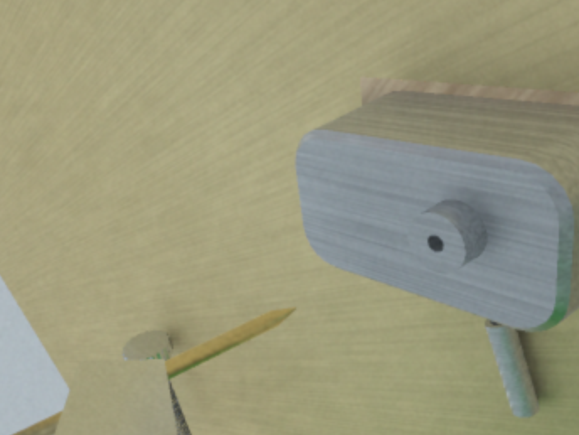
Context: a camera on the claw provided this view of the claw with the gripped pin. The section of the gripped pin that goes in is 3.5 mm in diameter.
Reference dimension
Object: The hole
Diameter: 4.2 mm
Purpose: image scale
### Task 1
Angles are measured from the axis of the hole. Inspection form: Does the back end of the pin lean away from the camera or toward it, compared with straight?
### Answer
The back end leans 6° away from the camera.
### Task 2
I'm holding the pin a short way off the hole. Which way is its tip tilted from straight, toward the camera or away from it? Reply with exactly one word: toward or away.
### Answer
toward
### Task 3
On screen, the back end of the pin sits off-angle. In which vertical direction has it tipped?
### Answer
Up
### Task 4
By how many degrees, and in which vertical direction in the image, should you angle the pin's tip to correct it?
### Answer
5° up
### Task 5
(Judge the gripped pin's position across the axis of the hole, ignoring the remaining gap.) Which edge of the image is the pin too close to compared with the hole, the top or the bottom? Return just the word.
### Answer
top
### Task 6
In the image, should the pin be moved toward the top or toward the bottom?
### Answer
Bottom
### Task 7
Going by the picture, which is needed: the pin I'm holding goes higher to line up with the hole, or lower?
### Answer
lower
